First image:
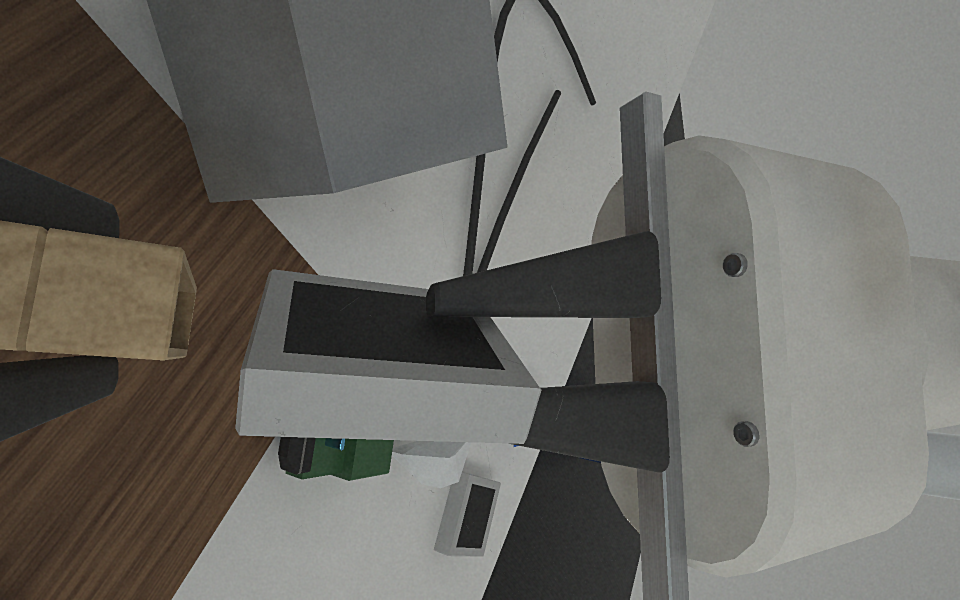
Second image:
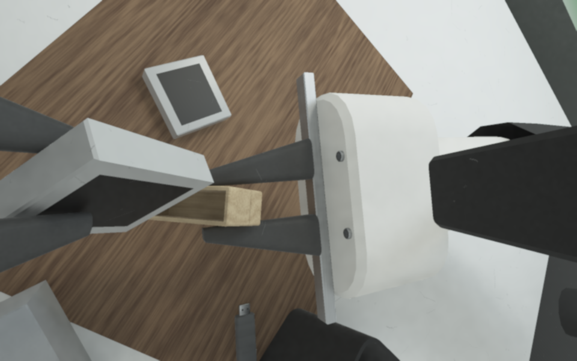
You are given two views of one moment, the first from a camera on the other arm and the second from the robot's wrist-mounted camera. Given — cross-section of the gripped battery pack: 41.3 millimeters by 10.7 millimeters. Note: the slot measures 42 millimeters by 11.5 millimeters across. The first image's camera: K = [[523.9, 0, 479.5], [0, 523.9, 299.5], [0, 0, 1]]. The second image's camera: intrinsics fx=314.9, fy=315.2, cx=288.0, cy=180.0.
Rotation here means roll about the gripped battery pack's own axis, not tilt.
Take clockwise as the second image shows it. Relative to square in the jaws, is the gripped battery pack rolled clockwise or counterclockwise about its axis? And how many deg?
27.3 degrees counterclockwise
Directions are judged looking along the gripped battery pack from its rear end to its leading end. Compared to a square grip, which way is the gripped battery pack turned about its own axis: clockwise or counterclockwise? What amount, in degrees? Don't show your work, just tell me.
27.3 degrees counterclockwise
